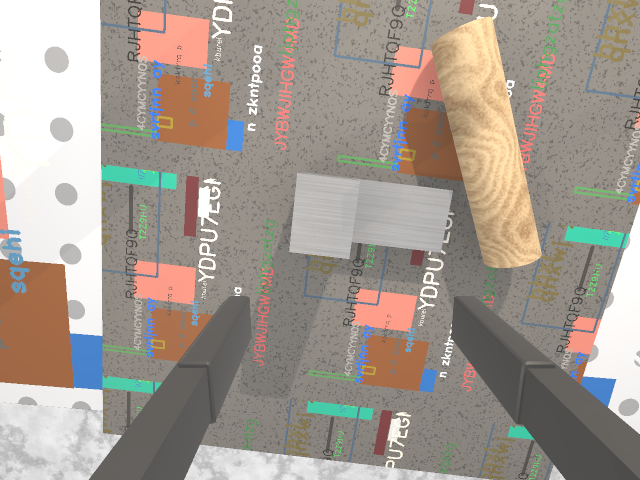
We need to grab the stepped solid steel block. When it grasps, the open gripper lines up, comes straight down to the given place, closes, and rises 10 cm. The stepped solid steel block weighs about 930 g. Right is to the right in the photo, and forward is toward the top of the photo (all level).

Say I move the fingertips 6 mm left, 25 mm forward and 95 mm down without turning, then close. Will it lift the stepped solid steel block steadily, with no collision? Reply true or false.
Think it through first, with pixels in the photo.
Open fingertips: [271, 217] and [390, 217]
Their height above the table: 21 mm
Way in: clear.
The fingers overlap it by 38 mm from their tips.
Width at the pads: 33 mm
Once gripped, the pads press on it about 5° from head-on.
Weight: about 930 g
Center of mass: [348, 211], 17 mm horizontally from the middle of where it's gripped
The pads can hold that.
Answer: true

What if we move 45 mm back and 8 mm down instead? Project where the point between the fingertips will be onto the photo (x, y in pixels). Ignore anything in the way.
[347, 406]

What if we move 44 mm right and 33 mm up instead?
[517, 369]

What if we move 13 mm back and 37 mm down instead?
[344, 310]

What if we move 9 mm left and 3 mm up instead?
[327, 320]

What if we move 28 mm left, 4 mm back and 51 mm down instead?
[290, 283]

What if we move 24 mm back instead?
[349, 374]

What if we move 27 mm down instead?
[346, 292]

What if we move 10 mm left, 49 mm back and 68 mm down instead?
[324, 343]
